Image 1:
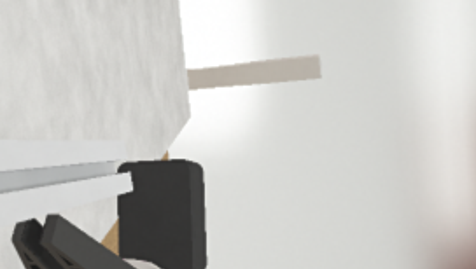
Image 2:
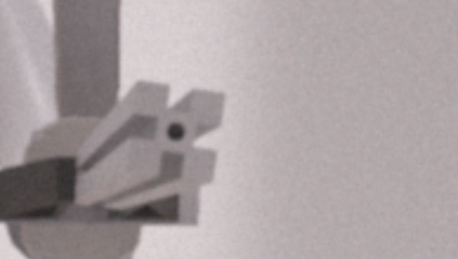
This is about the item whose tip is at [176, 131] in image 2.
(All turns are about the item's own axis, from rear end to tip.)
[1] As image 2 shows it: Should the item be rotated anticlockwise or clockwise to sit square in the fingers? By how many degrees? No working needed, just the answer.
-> Anticlockwise, 7 degrees

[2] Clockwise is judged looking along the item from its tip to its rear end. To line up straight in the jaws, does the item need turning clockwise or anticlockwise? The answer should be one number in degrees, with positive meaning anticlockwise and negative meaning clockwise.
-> +7

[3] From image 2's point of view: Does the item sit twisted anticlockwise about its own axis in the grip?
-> No

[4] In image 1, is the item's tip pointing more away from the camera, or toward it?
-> Away

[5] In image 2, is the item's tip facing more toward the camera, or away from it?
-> Toward

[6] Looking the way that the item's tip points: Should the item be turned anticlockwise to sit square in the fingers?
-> No
